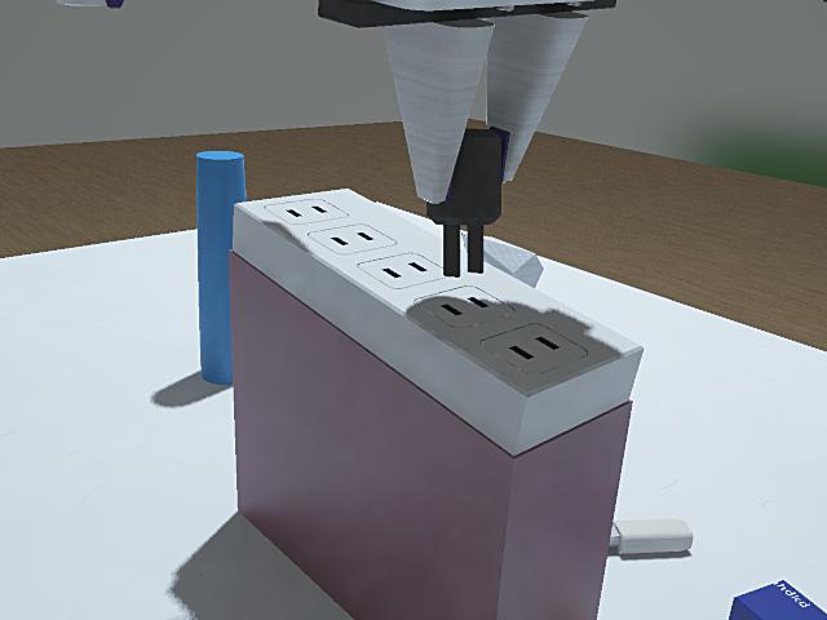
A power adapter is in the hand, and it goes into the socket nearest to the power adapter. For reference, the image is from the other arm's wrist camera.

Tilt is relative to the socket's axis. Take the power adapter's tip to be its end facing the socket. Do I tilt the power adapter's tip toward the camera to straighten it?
No.
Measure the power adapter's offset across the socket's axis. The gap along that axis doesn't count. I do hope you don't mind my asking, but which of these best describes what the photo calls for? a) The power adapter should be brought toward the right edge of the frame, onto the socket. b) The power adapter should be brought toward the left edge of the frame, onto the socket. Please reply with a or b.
a
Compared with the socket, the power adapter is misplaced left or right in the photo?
Left
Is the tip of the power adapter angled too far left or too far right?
Too far right
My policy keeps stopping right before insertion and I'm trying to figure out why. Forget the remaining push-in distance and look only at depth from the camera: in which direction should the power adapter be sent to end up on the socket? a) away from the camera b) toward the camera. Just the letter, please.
b
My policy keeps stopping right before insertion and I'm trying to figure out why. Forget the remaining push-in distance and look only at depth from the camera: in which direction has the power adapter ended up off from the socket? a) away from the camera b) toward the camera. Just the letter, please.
a
